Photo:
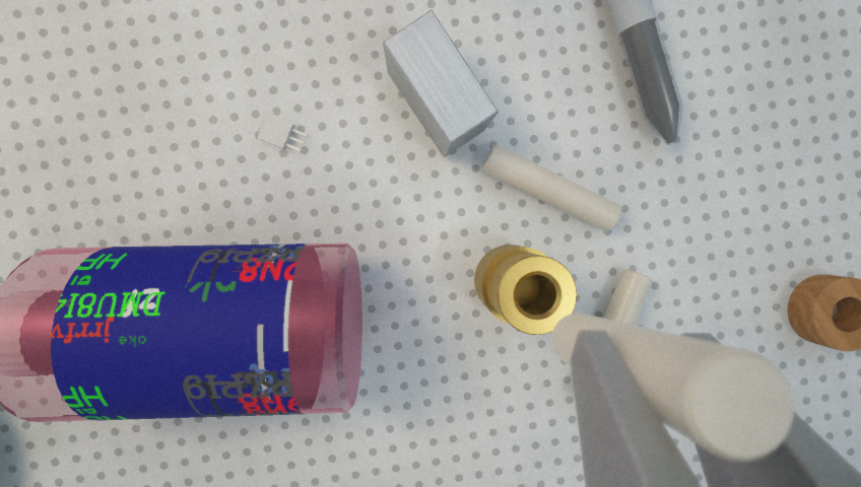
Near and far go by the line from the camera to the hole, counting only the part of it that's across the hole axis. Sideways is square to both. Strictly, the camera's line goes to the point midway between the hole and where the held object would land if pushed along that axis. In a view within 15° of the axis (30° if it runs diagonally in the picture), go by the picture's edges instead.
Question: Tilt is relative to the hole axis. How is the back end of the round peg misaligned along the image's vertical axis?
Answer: Tilted up
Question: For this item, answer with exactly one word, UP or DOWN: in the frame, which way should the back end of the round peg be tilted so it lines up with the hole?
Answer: DOWN
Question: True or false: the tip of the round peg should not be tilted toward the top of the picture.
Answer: False
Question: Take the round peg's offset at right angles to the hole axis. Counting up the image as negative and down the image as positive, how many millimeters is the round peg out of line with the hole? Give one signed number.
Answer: +4.8 mm
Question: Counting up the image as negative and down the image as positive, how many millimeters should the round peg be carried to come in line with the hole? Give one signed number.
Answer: -4.8 mm
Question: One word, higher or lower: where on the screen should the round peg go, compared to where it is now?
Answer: higher
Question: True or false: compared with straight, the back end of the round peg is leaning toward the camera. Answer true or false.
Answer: true
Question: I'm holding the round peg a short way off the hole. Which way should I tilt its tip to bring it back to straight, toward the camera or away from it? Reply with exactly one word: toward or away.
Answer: toward
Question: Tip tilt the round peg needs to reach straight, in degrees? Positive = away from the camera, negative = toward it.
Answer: -5°
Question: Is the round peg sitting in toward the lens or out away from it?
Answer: in
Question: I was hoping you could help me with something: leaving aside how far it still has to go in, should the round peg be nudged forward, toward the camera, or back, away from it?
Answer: back
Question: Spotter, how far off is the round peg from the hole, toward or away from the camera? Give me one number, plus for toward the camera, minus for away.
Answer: +0.9 mm
